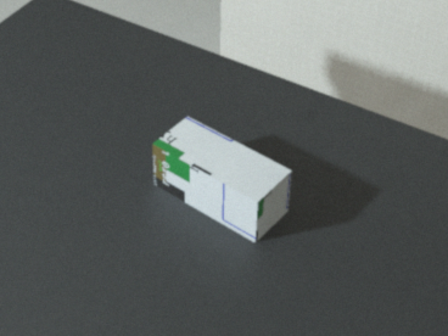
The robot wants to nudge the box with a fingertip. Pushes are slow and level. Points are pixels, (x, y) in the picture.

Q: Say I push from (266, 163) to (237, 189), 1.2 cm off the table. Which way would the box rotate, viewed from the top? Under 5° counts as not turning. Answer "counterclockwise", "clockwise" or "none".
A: clockwise
